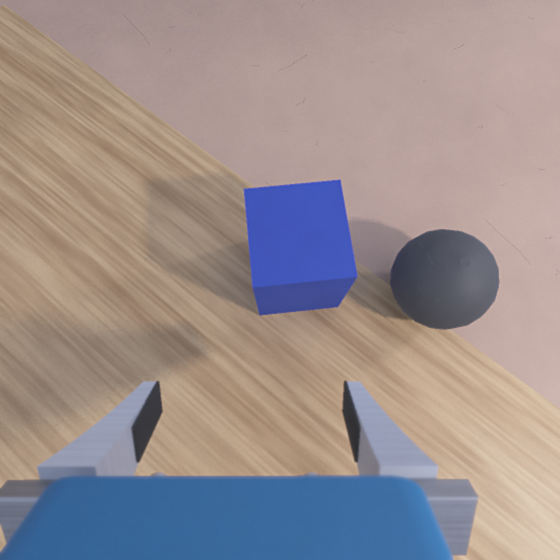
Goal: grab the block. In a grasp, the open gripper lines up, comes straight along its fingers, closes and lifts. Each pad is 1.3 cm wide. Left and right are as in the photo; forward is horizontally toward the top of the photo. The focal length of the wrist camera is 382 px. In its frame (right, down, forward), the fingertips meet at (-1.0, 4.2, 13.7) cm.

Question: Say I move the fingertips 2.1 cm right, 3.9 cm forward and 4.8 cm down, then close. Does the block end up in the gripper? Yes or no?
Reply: No
